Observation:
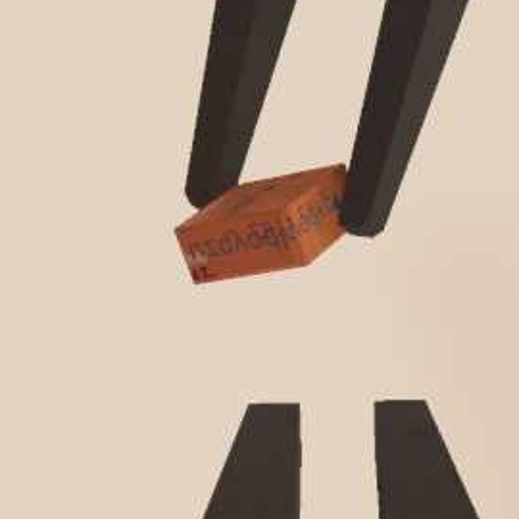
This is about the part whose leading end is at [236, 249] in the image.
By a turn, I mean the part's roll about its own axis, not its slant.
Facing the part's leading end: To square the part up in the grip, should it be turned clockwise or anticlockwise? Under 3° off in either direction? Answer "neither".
clockwise
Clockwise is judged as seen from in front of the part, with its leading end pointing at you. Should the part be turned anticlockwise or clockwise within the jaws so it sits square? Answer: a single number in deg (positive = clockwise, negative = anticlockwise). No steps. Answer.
+17
